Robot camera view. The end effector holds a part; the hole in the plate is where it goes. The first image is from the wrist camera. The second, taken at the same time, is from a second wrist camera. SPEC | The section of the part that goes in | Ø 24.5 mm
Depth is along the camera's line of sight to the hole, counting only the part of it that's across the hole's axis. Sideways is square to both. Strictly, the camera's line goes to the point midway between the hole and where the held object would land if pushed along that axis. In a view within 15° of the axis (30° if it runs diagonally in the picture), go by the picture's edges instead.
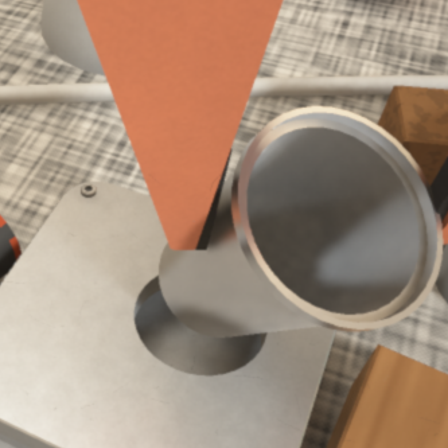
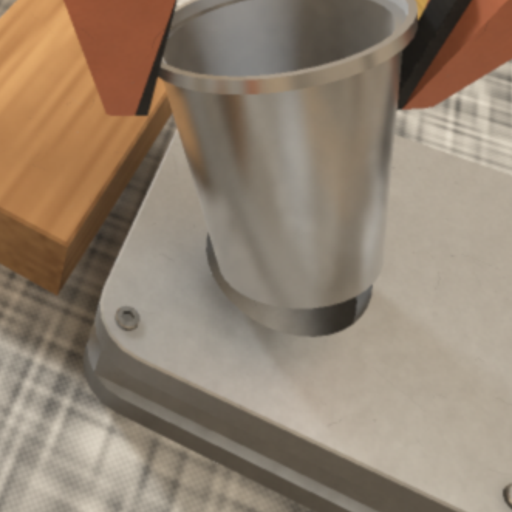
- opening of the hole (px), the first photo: (199, 317)
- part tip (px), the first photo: (213, 278)
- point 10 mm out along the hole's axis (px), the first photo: (206, 289)
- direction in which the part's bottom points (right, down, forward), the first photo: [-0.25, 0.26, 0.93]
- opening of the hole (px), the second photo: (287, 261)
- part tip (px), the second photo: (297, 255)
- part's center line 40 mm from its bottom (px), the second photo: (271, 27)
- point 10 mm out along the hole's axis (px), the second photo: (308, 229)
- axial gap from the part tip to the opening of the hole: 8 mm
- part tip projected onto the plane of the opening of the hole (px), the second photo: (280, 281)
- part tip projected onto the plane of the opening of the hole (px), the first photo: (208, 301)

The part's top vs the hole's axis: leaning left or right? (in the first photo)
right

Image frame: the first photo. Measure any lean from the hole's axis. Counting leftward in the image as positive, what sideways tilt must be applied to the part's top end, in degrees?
23.1°

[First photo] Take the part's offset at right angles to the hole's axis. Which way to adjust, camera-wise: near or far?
Near.

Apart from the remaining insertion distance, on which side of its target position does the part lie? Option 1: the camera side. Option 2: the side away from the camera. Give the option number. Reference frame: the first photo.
2

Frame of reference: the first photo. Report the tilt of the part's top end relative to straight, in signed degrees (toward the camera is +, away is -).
+17.0°
